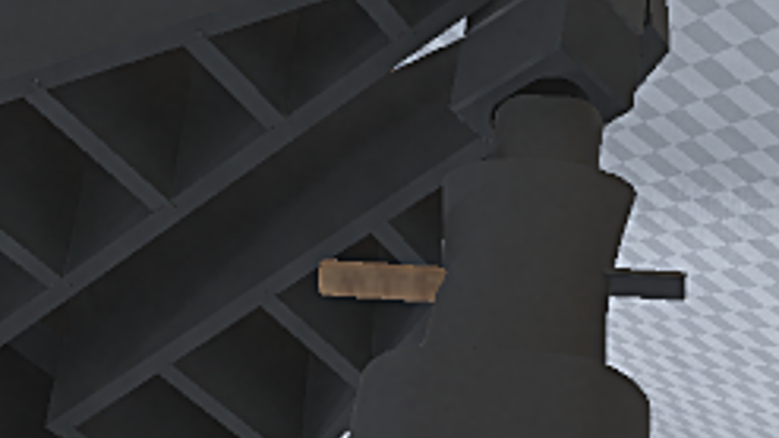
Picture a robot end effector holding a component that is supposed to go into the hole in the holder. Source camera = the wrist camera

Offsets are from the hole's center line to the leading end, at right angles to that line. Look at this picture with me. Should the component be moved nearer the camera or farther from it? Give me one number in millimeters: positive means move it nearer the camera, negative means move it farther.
-1.3 mm
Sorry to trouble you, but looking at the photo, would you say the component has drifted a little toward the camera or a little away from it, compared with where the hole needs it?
toward
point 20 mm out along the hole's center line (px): (510, 295)
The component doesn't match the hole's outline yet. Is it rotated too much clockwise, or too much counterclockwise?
It's rotated too much clockwise.
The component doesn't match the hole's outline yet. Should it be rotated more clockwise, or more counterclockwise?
It should be rotated more counterclockwise.
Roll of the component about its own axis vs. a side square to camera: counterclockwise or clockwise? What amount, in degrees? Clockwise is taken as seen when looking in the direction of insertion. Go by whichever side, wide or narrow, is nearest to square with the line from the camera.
counterclockwise, 9 deg
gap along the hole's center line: 1.8 mm
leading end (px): (549, 119)
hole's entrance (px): (539, 112)
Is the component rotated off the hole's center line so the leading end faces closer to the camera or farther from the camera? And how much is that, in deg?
0 deg
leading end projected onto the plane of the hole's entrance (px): (552, 104)
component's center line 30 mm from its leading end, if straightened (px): (504, 408)
